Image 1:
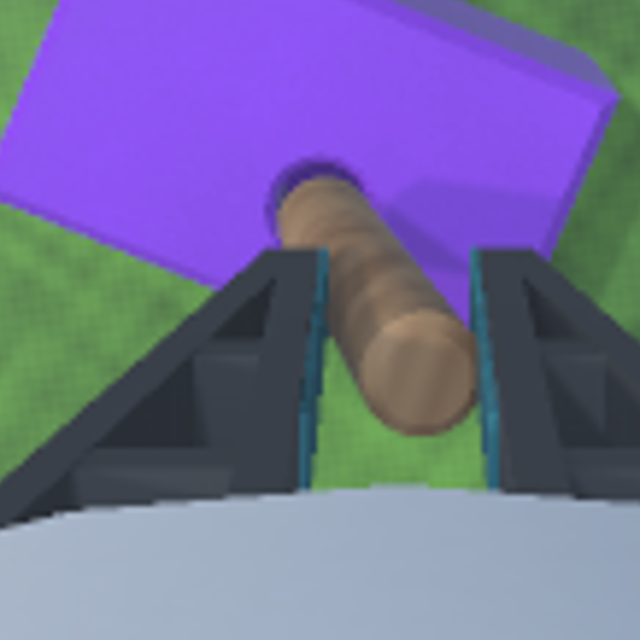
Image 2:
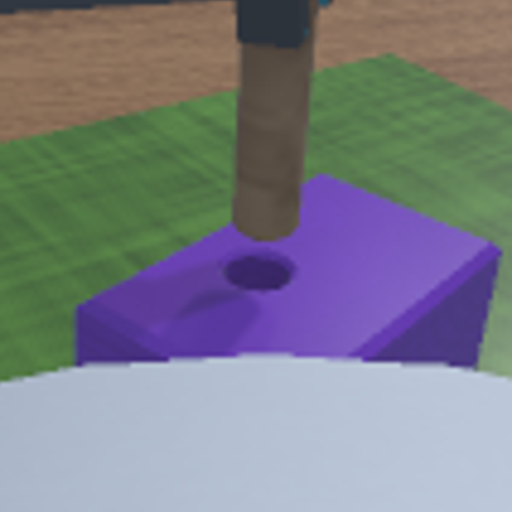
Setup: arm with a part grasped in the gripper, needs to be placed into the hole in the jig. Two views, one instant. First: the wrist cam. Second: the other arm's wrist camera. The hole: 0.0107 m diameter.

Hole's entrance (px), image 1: (321, 210)
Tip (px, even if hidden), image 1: (323, 220)
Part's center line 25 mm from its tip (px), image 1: (358, 275)
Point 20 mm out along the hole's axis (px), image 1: (314, 251)
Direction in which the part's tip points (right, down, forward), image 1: [-0.18, -0.07, 0.98]
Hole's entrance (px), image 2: (257, 268)
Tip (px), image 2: (265, 226)
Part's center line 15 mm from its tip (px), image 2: (270, 147)
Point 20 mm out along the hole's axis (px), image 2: (269, 155)
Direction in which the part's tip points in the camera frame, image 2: [-0.05, 0.87, 0.50]
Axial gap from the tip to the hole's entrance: 8.2 mm
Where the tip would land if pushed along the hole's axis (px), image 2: (260, 271)
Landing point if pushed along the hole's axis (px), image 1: (325, 205)
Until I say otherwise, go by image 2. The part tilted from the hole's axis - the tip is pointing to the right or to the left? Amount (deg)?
2° right
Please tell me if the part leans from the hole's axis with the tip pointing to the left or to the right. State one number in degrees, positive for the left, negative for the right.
-2
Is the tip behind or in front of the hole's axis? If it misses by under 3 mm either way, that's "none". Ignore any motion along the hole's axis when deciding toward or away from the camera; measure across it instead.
none
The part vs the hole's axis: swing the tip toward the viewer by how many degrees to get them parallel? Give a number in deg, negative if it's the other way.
10
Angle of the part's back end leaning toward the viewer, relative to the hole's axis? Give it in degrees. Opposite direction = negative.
10
